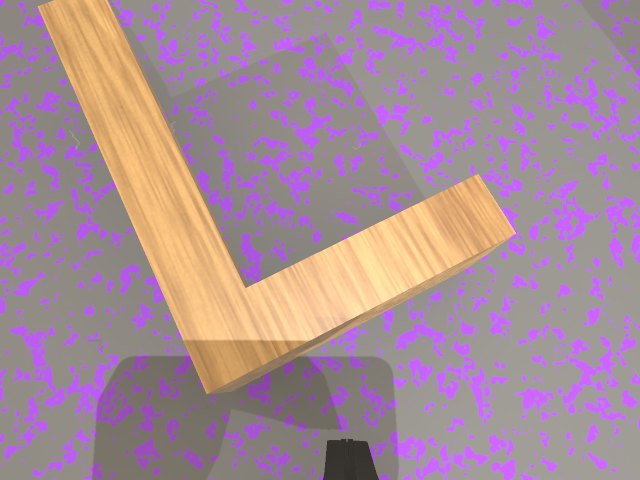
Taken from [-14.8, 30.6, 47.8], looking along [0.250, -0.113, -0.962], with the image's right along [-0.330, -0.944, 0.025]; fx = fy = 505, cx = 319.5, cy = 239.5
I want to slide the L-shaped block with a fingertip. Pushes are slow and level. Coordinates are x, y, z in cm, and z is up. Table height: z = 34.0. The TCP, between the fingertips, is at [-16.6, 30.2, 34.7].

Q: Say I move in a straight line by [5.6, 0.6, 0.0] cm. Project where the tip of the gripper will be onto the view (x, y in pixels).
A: [251, 245]

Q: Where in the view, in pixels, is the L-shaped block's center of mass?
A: [240, 223]

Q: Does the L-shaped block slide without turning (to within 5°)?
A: Yes

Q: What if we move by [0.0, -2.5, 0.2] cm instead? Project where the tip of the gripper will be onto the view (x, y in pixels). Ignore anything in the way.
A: [441, 414]
